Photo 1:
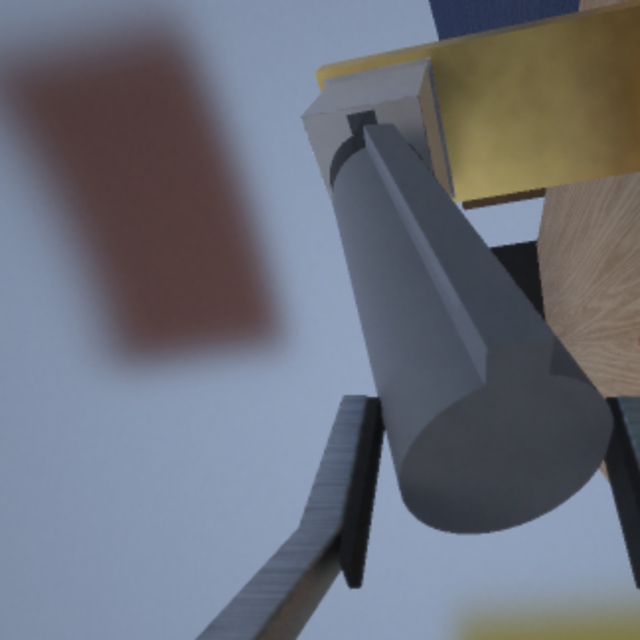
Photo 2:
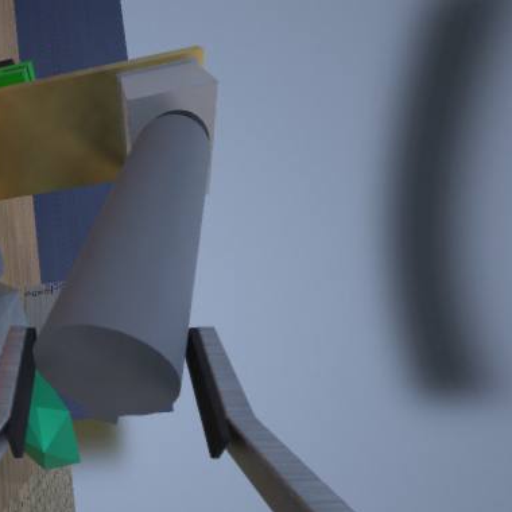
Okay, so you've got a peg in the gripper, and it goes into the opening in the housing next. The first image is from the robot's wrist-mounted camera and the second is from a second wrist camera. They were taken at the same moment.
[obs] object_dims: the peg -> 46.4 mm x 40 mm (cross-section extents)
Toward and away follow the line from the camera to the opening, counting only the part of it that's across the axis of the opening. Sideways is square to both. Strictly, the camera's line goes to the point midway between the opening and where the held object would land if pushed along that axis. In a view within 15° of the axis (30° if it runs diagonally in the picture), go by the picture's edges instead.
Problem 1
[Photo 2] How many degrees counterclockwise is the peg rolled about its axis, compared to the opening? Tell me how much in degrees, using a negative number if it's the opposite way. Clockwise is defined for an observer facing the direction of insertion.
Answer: -9.9
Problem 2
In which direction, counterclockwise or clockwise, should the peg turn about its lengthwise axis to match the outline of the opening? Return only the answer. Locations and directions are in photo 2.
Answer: Counterclockwise
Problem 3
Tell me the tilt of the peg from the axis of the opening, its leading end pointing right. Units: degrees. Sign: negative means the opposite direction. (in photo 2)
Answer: 15.1
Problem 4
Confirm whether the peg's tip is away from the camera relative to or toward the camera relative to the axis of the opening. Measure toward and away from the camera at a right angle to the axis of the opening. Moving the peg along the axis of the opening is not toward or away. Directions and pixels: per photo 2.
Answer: Toward
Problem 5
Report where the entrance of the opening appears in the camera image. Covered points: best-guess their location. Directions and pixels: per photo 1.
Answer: [380, 185]
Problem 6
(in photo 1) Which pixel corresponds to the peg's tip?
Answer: [385, 200]
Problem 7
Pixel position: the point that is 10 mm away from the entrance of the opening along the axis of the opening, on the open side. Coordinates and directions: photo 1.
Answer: [377, 195]
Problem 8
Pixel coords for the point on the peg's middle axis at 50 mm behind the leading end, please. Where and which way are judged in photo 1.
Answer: [411, 255]
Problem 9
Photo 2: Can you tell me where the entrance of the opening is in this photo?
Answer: [172, 151]
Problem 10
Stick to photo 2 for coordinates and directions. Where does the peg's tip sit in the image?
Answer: [169, 157]
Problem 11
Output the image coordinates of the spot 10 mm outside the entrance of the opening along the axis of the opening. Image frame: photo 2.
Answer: [175, 158]
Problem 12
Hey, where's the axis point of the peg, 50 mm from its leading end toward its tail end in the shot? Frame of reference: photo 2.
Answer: [155, 205]
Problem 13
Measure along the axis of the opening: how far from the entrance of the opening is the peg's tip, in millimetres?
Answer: 12 mm
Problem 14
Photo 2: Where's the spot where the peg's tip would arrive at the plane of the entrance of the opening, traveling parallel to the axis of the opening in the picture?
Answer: [166, 149]
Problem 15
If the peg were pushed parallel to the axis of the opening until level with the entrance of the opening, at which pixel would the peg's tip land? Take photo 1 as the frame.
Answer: [389, 188]
